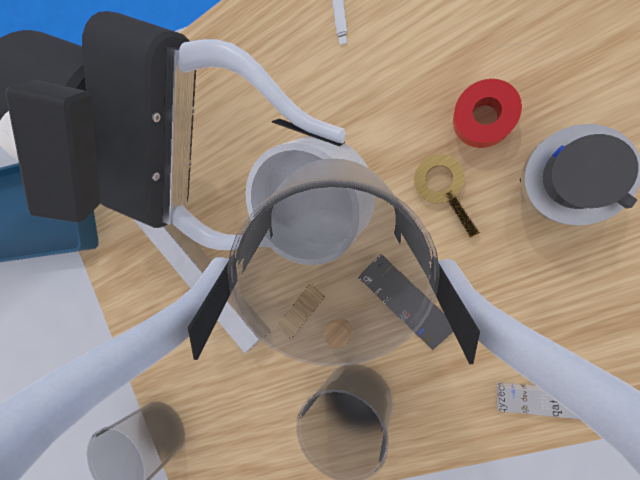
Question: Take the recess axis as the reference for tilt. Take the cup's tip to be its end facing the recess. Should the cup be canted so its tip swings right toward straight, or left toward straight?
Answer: Right
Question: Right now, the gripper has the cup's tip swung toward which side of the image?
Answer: Left
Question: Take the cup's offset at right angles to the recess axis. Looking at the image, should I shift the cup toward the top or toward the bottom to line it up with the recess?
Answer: Shift it toward the bottom of the image.
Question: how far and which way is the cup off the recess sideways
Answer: 27.2 mm right
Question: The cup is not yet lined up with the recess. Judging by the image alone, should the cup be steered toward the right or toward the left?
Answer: Toward the left
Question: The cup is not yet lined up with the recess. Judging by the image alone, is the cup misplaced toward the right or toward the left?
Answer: Toward the right
